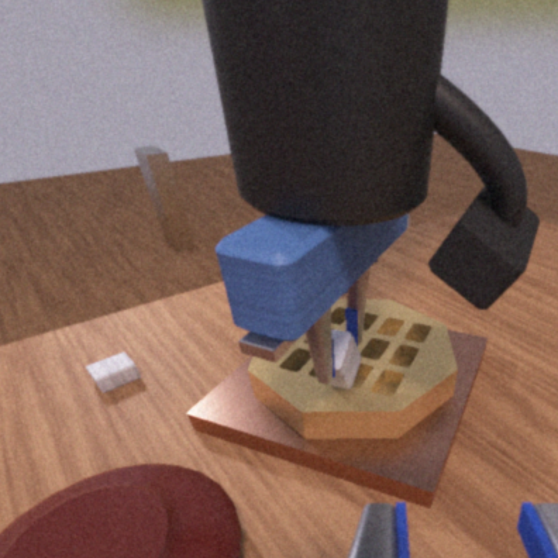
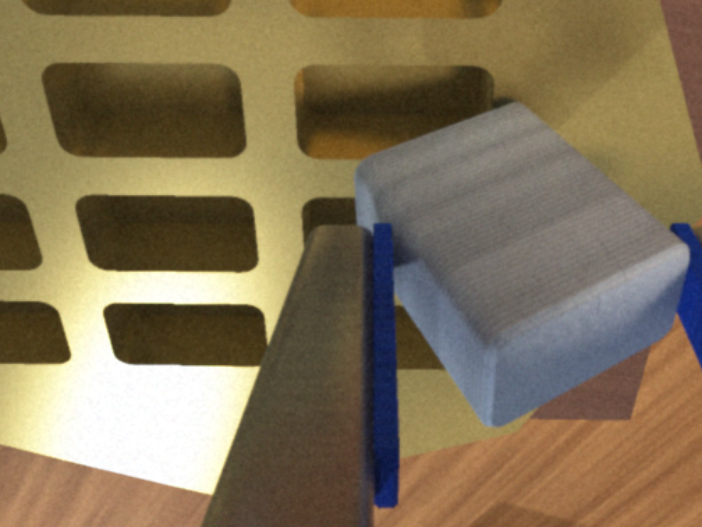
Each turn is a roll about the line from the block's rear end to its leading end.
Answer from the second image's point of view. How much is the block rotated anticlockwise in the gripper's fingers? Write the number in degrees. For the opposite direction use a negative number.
2.7
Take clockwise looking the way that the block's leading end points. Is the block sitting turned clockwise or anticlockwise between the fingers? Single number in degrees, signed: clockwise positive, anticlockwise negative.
-2.7
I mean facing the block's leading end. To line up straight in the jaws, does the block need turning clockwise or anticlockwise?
Anticlockwise
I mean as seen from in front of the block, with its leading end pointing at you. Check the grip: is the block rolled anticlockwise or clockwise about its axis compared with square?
Clockwise
